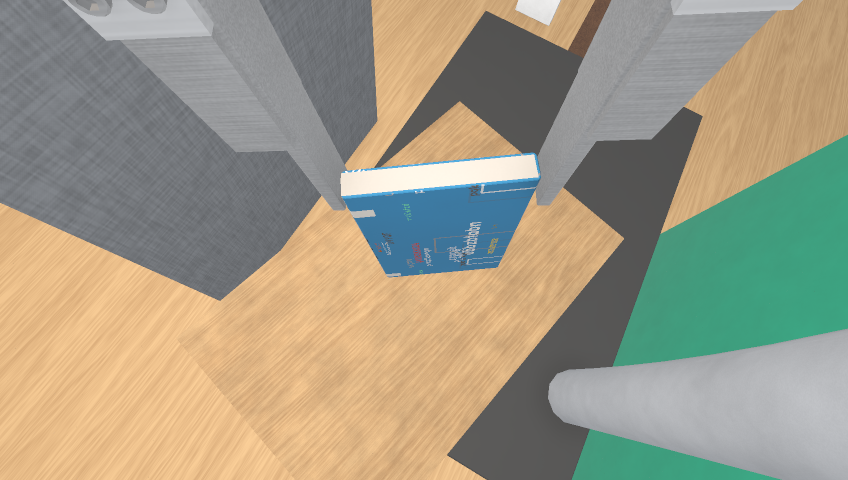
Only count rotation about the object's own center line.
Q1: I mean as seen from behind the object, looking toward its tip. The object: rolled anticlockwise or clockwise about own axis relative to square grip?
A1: anticlockwise
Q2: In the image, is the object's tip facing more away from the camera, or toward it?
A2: away
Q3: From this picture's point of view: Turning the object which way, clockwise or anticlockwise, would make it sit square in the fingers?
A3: clockwise
